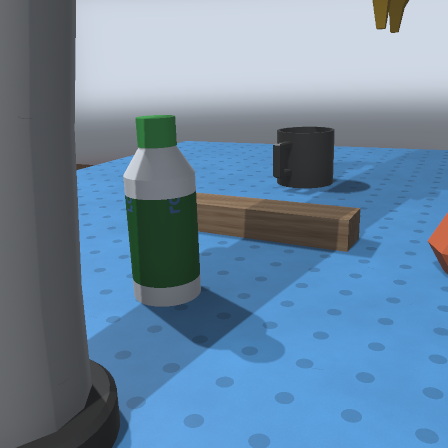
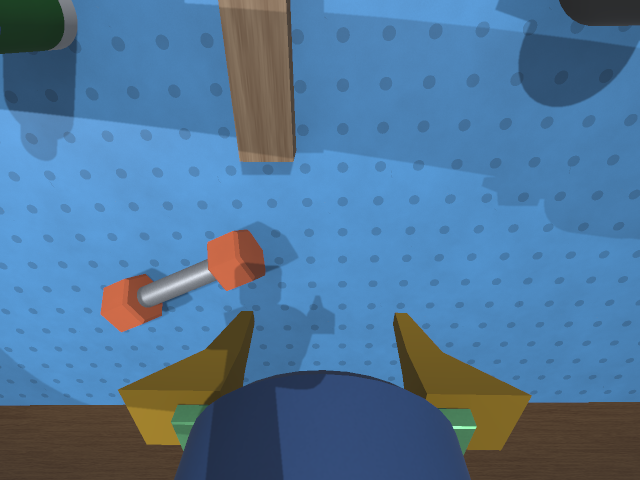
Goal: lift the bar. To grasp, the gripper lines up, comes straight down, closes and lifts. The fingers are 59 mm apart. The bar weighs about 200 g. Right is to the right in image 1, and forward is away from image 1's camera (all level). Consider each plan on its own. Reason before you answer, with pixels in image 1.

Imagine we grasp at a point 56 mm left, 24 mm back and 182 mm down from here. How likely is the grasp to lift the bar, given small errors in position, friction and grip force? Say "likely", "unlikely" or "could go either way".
Open fingertips: (316, 237) and (334, 220)
Their height above the table: 12 mm
Way in: clear.
The fingers overlap it by 18 mm from their tips.
Width at the pads: 43 mm
Once gripped, the pads press on it head-on.
Weight: about 200 g
Center of mass: (241, 216), 92 mm horizontally from the middle of where it's gripped
The pads can hold that.
Answer: likely

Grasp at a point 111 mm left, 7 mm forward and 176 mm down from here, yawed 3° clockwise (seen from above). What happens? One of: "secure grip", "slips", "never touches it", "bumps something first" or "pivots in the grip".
Open fingertips: (254, 223) and (279, 209)
Their height above the table: 18 mm
Way in: clear.
The fingers overlap it by 12 mm from their tips.
Width at the pads: 44 mm
Once gripped, the pads press on it about 5° from head-on.
Weight: about 200 g
Center of mass: (241, 216), 29 mm horizontally from the middle of where it's gripped
The pads can hold that.
Answer: secure grip

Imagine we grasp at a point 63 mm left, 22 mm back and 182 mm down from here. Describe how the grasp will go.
Open fingertips: (309, 237) and (328, 220)
Their height above the table: 12 mm
Way in: clear.
The fingers overlap it by 18 mm from their tips.
Width at the pads: 43 mm
Once gripped, the pads press on it head-on.
Weight: about 200 g
Center of mass: (241, 216), 86 mm horizontally from the middle of where it's gripped
The pads can hold that.
Answer: It's held firmly, and lifts cleanly.

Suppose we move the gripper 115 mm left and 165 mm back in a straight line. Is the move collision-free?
Path of the gripper's tip: (388, 31) to (283, 16)
Height above the table: 194 mm to 194 mm
Nothing is in the way.
Answer: Yes.

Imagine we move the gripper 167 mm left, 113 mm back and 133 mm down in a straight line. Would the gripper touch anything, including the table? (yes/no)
Path of the gripper's tip: (388, 31) to (209, 209)
Height above the table: 194 mm to 61 mm
After 218 mm, a finger hits the bottle at (194, 173).
Answer: yes

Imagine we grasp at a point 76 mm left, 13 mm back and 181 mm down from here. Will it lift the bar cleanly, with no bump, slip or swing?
Open fingertips: (294, 233) and (314, 217)
Their height above the table: 13 mm
Way in: clear.
The fingers overlap it by 17 mm from their tips.
Width at the pads: 43 mm
Once gripped, the pads press on it head-on.
Weight: about 200 g
Center of mass: (241, 216), 70 mm horizontally from the middle of where it's gripped
The pads can hold that.
Answer: Yes
